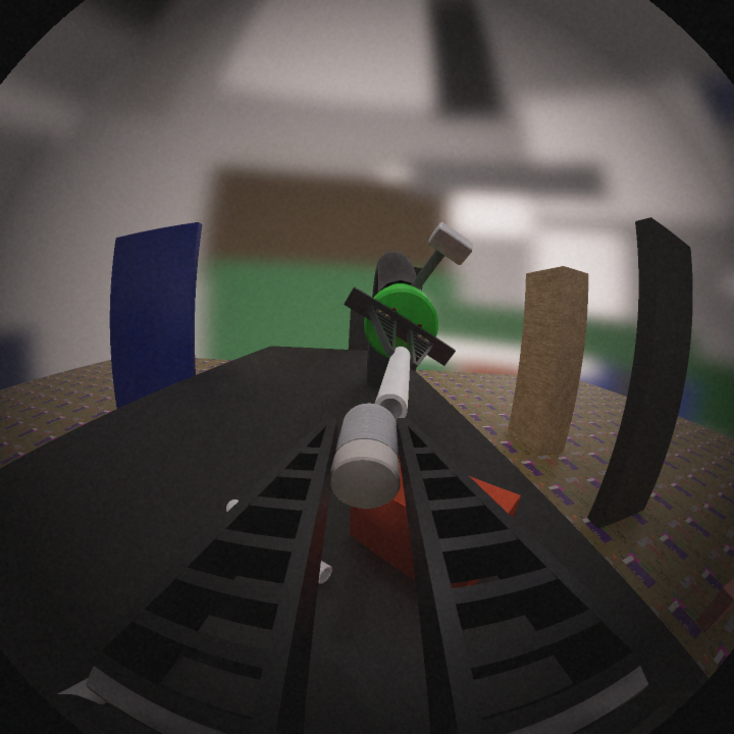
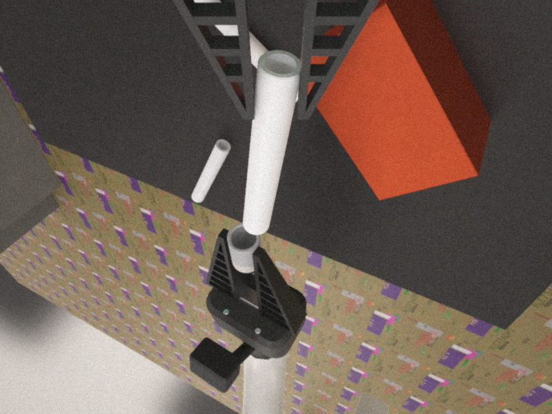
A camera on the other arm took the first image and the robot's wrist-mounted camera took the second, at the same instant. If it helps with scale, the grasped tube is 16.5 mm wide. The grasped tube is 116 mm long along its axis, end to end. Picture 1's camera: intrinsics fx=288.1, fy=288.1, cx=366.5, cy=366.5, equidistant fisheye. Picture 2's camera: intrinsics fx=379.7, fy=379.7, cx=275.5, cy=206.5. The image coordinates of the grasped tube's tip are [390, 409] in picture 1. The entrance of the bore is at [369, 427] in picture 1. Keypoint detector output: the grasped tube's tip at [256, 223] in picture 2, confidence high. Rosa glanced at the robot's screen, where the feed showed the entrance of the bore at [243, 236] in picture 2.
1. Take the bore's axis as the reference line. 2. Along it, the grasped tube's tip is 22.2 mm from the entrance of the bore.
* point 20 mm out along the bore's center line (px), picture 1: [371, 405]
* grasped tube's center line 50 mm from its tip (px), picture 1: [396, 378]
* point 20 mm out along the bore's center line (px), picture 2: [241, 221]
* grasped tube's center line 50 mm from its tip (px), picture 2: [263, 174]
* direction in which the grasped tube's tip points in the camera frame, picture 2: [-0.12, 0.53, 0.84]
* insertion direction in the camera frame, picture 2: [0.00, 0.54, 0.84]
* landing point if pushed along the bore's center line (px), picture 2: [257, 239]
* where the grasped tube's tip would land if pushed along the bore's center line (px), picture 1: [391, 433]
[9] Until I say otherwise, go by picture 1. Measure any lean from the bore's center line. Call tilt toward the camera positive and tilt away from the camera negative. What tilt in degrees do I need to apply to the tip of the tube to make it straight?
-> -4°
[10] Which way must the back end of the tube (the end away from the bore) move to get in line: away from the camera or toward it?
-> Toward it
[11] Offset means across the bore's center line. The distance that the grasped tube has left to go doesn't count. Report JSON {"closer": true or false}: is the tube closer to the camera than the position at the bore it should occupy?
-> {"closer": false}
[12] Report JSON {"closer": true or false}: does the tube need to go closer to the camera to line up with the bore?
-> {"closer": true}
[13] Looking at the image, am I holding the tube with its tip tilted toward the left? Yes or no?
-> Yes
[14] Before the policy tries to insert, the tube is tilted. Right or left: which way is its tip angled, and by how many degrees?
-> Left, 6 degrees
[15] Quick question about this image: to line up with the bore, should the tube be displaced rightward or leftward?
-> It should be displaced leftward.
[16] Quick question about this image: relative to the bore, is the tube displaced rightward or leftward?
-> It's displaced rightward.
